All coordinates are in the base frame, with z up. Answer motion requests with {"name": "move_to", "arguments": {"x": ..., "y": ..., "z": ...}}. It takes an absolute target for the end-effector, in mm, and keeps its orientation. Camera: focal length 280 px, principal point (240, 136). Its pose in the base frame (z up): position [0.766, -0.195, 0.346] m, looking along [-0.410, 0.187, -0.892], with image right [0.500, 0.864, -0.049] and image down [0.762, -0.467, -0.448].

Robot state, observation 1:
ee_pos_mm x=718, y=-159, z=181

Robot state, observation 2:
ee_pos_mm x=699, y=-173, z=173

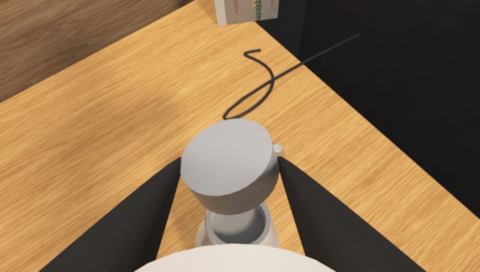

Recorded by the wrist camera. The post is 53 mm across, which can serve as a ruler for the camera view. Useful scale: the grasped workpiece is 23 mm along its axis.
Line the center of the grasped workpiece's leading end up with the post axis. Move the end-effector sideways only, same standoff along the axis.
{"name": "move_to", "arguments": {"x": 704, "y": -173, "z": 174}}
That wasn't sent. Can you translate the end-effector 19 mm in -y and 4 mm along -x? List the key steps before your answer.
Now at x=699, y=-173, z=173
Move by x=-4, y=-19, z=0
x: 699 - 4 = 695
y: -173 - 19 = -192
z: 173 + 0 = 173
Answer: {"name": "move_to", "arguments": {"x": 695, "y": -192, "z": 173}}
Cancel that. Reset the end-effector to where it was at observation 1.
{"name": "move_to", "arguments": {"x": 718, "y": -159, "z": 181}}
